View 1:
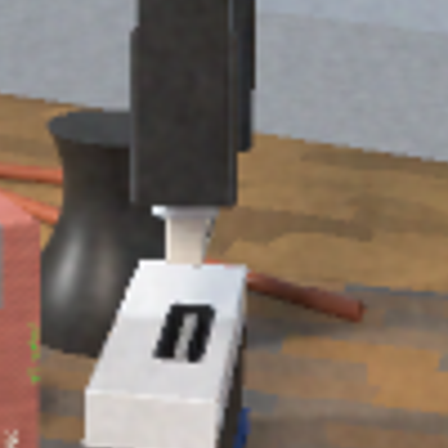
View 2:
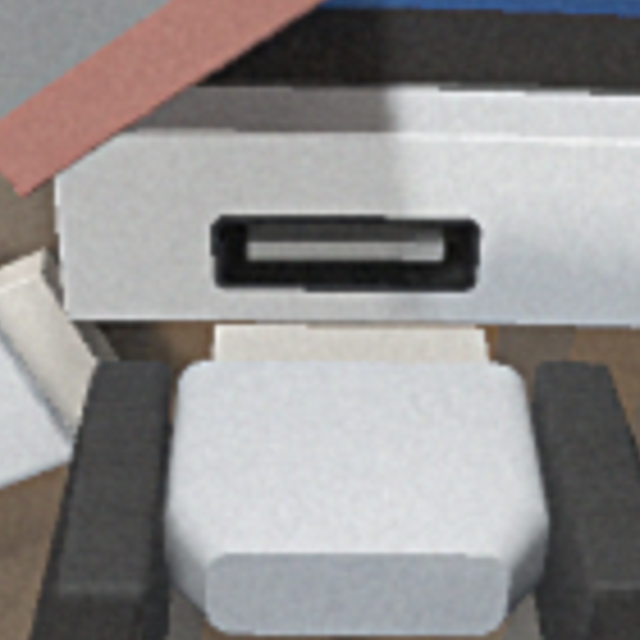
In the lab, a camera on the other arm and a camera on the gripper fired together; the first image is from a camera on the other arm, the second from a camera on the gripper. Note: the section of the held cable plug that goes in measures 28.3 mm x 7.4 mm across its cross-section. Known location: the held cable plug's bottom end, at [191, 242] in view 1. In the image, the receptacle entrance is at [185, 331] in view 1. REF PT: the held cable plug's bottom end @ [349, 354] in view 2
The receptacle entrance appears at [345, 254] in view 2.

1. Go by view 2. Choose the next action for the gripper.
It's lined up and straight, so slide it straight in.

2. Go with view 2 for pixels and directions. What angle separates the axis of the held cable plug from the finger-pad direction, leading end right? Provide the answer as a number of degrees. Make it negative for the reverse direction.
+1
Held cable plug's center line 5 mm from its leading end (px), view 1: [192, 219]
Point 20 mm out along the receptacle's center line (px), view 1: [189, 241]
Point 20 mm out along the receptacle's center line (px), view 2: [349, 351]
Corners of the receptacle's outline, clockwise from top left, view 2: [220, 222], [472, 225], [468, 285], [221, 282]
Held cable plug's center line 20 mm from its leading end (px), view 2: [353, 471]
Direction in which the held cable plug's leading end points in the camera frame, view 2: [0.02, -0.61, 0.79]
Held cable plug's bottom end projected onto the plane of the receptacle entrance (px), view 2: [345, 256]
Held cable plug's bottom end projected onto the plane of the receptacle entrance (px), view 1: [187, 331]
